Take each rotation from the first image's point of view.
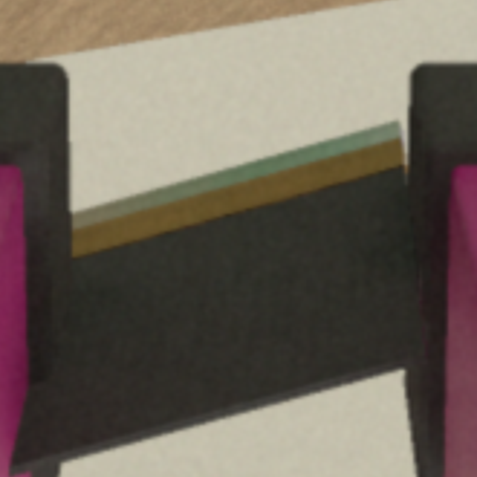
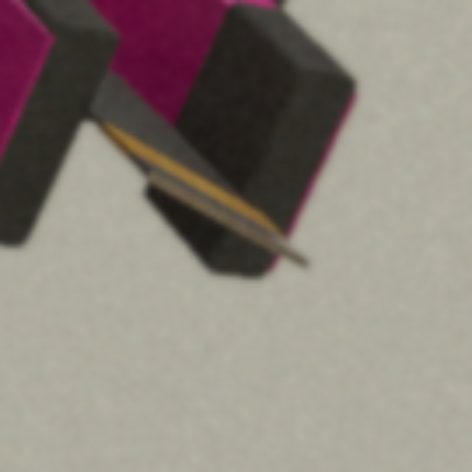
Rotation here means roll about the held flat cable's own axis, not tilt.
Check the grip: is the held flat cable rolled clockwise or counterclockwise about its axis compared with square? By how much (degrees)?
Counterclockwise, 17°
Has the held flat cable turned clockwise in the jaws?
No
